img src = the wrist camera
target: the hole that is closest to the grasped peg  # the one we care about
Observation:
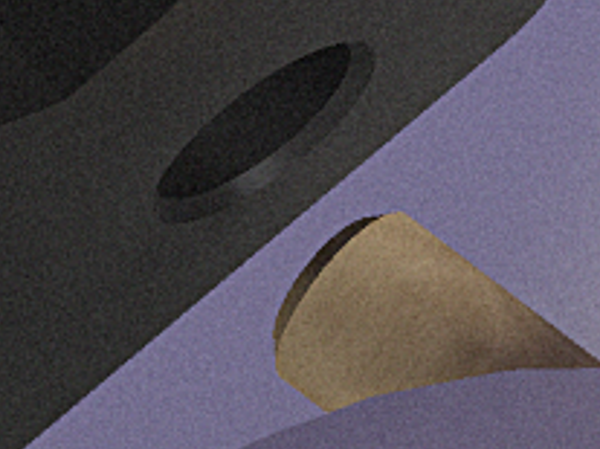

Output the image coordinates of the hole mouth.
[266, 135]

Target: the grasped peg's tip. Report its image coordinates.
[326, 283]

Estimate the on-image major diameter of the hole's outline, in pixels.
239

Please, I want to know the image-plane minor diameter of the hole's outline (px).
76

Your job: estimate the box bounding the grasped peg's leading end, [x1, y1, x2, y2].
[273, 217, 378, 347]

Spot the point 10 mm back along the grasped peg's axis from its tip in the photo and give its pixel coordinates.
[418, 352]

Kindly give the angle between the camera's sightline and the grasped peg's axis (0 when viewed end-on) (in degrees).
72

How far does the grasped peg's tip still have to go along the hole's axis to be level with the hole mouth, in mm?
12.8 mm

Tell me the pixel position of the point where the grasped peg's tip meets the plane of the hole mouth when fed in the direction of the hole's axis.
[230, 166]

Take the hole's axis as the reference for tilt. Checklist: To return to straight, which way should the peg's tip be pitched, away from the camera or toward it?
The tip should be pitched 6° toward the camera.

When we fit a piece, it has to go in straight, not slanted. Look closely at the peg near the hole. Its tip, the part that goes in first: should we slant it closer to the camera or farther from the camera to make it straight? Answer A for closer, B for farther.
A

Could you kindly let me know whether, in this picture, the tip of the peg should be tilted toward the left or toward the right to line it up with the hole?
The tip should be tilted toward the right.

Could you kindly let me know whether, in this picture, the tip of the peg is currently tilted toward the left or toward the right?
The tip is tilted toward the left.
